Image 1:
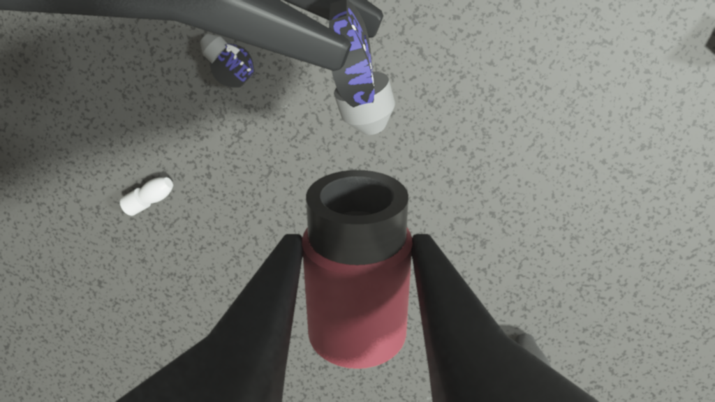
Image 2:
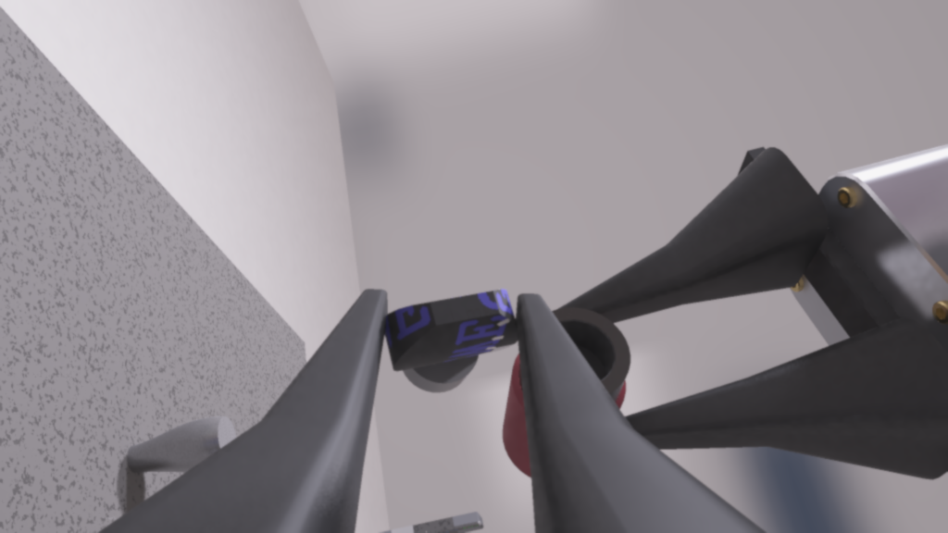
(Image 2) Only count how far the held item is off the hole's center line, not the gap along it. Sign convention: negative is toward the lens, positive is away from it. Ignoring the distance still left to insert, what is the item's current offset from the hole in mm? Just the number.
-9.7
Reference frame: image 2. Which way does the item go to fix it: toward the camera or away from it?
Away from the camera, 9.7 mm.
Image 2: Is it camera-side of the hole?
Yes.
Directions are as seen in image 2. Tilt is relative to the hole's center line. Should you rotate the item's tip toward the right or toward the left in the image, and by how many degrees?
Toward the right, 13°
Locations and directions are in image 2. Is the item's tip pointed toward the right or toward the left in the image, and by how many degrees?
Toward the left, 13°
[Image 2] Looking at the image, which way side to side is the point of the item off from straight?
Left
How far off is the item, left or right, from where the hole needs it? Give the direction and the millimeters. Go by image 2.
29.4 mm left
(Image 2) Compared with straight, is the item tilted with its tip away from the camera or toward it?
It's tilted with its tip away from the camera.
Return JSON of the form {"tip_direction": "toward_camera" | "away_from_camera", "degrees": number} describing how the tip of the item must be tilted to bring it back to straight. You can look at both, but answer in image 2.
{"tip_direction": "toward_camera", "degrees": 11}
